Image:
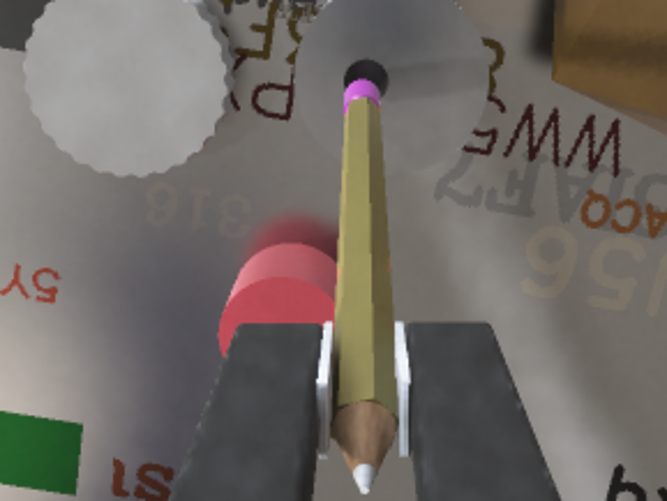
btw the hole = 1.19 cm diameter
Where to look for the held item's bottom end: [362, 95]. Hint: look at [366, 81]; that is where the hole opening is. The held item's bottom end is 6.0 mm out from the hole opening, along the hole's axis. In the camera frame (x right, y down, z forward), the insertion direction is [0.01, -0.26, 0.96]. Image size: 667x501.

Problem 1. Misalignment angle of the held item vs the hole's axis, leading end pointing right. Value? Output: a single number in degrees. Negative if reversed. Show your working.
Leading end at [362, 95]
50 mm back along its center line: [362, 165]
If it were straight, that would be at [357, 137]
The difference has a component of 5.7 px right
At about 4.81 px/mm, that's 5.7 / 4.81 = 1.2 mm
Its back end leans asin(1.2 / 50) = 1° that way, so its leading end points left
So: -1
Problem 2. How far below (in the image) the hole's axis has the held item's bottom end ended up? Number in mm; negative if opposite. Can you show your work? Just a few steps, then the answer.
Leading end at [362, 95], hole at [366, 81]
Gap along the axis ≈ 6.0 mm
Pushed straight in, it lands at [362, 91]
Its miss has a component of 9.7 px toward the bottom of the picture
Scale that way ≈ 3.75 px/mm
Offset = 9.7 / 3.75 = 2.6 mm
So: +2.6
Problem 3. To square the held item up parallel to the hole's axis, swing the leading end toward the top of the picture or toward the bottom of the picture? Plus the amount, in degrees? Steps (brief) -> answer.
Leading end at [362, 95]
50 mm back along its center line: [362, 165]
If it were straight, that would be at [357, 137]
The difference has a component of 28.3 px toward the bottom of the picture
At about 4.68 px/mm, that's 28.3 / 4.68 = 6.0 mm
Its back end leans asin(6.0 / 50) = 7° that way, so its leading end points toward the top of the picture
So: 7 degrees down
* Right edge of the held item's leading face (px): [375, 95]
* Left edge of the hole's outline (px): [343, 81]
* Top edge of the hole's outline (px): [366, 59]
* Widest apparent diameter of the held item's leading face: 27 px
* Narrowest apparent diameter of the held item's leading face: 26 px
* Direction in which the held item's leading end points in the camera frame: [-0.01, -0.38, 0.93]
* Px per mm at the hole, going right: 3.8
